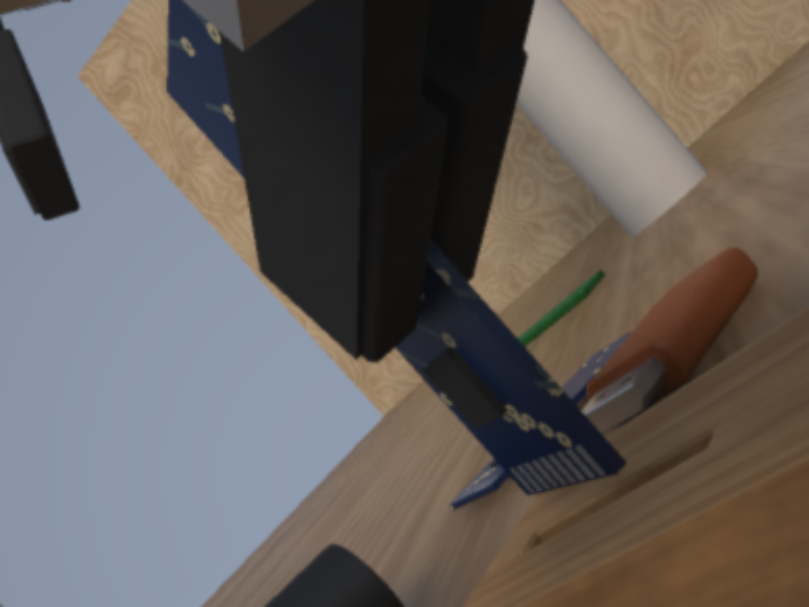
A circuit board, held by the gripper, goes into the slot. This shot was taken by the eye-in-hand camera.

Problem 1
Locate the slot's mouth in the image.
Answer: [610, 494]

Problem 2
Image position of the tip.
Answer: [573, 482]

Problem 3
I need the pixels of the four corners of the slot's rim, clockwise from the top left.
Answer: [535, 532], [713, 427], [703, 448], [522, 552]

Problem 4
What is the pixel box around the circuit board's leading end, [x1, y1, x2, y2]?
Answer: [528, 463, 628, 497]

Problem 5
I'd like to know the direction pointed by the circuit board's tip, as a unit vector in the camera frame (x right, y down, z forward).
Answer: [0.67, 0.74, 0.06]

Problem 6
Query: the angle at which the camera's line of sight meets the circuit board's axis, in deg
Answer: 77°

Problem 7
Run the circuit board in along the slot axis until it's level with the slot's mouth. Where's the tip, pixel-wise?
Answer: [584, 495]

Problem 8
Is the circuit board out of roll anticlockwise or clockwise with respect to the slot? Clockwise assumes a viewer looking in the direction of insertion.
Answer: clockwise

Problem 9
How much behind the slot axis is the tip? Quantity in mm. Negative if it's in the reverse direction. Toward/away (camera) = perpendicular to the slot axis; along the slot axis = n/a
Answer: 6.4

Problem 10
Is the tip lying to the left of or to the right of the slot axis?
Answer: left
